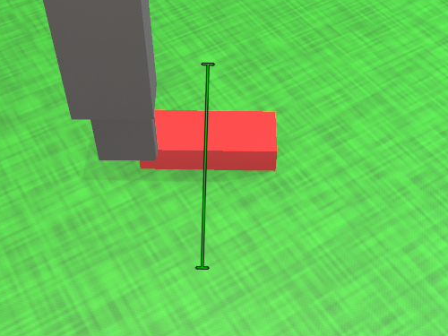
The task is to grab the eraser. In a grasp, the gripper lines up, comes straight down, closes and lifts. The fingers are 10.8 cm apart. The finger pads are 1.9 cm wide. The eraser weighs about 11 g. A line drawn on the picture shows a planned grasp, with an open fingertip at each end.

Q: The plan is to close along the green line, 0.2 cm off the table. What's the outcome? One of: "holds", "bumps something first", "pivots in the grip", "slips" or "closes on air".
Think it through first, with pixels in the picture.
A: Open fingertips: (202, 267) and (207, 64)
Way in: clear.
The fingers overlap it by 1.0 cm from their tips.
Width at the pads: 2.1 cm
Once gripped, the pads press on it head-on.
Weight: about 11 g
Center of mass: (208, 139), 0.1 cm horizontally from the middle of where it's gripped
The pads can hold that.
Answer: holds
